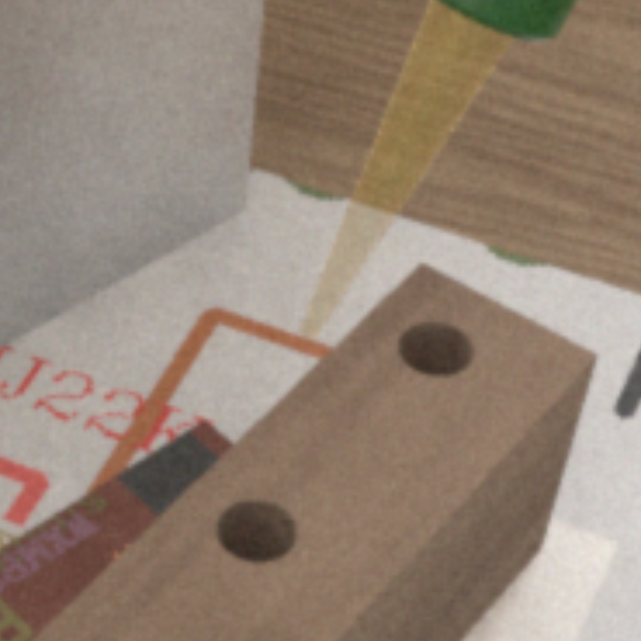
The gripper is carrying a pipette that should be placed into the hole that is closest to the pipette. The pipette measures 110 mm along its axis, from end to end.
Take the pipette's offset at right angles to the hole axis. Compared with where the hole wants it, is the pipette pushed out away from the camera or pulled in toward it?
Pushed out
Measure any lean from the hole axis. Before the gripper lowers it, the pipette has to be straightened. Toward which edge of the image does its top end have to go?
Left
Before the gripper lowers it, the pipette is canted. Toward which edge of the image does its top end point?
Right
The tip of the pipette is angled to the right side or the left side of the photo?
It is angled to the left side.
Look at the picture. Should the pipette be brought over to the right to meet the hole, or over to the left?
left
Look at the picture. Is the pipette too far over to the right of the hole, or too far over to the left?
right
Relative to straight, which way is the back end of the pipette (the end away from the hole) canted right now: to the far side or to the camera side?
Far side
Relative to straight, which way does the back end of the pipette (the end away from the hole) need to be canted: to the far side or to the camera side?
Camera side
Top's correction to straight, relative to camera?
22° toward the camera.
